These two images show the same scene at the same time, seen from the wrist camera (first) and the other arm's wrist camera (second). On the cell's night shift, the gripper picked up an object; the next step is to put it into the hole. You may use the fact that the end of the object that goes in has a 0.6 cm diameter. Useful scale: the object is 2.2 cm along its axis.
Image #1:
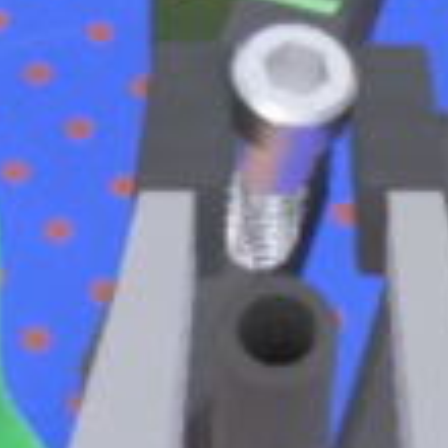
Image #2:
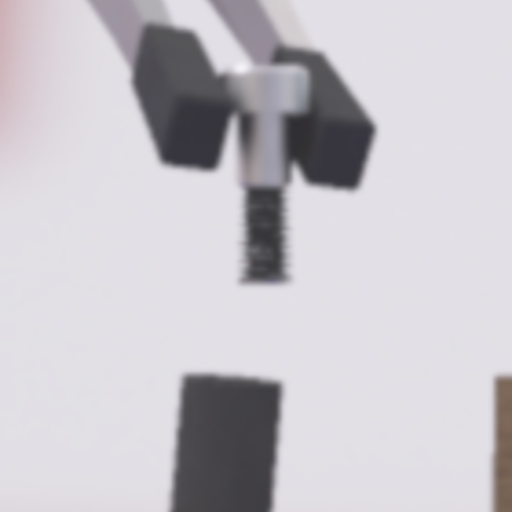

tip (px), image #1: (257, 238)
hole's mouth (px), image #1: (277, 330)
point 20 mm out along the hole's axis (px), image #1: (285, 193)
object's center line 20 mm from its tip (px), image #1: (292, 86)
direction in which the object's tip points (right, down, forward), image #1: [-0.14, 0.72, 0.68]
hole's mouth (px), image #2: (232, 378)
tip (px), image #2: (265, 283)
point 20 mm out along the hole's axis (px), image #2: (249, 185)
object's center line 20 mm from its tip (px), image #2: (263, 89)
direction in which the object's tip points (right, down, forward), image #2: [0.01, 1.00, -0.04]
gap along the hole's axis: 10.0 mm
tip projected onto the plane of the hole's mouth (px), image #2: (257, 382)
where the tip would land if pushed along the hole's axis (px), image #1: (254, 304)

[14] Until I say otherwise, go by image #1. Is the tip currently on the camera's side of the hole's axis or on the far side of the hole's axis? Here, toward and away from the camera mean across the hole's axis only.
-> far side

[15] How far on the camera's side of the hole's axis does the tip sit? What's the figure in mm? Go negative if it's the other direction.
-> -2.3

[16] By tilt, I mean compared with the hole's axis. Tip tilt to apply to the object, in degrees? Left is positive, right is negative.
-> -6°

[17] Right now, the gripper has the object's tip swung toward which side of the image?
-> Left

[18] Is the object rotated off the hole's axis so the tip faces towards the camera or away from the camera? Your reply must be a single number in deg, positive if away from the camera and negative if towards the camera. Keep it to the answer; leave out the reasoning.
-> -1

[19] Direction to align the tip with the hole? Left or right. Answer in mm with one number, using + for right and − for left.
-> 2.0
